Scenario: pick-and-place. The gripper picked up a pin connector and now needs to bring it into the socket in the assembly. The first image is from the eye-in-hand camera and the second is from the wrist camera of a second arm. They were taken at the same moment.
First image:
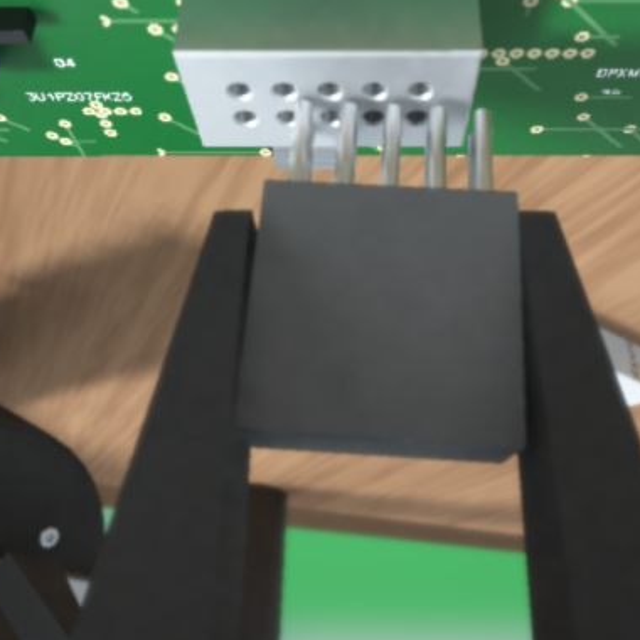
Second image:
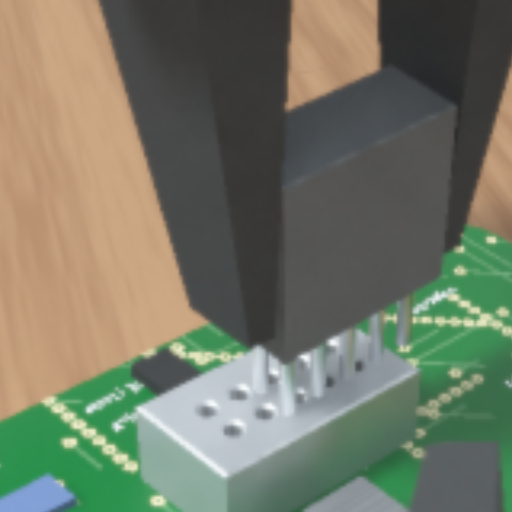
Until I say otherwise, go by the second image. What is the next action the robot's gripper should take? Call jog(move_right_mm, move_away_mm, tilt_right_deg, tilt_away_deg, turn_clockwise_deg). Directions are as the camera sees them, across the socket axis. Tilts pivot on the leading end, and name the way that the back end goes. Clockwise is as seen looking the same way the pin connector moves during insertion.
jog(-6.6, -3.5, 0, 5, 0)
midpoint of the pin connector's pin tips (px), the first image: (392, 121)
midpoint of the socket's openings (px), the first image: (330, 105)
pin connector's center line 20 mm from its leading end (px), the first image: (385, 282)
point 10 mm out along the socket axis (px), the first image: (328, 179)
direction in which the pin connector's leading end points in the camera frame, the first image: [0.06, -0.91, 0.40]
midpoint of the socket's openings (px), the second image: (282, 386)
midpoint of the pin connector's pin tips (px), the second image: (333, 364)
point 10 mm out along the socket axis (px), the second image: (281, 323)
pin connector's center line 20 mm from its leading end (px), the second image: (337, 243)
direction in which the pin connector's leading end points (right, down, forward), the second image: [-0.12, 0.68, 0.72]
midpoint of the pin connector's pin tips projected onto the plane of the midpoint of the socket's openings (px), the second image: (333, 370)
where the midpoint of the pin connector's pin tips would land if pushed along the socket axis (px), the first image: (392, 114)

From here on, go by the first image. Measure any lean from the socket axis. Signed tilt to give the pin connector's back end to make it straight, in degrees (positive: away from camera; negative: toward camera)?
-4°

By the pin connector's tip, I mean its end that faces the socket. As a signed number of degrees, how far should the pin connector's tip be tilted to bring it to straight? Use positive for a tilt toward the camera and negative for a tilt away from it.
-4°

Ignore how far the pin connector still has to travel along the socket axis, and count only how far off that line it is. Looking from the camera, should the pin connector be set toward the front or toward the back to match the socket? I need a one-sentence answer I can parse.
It should be set toward the front.
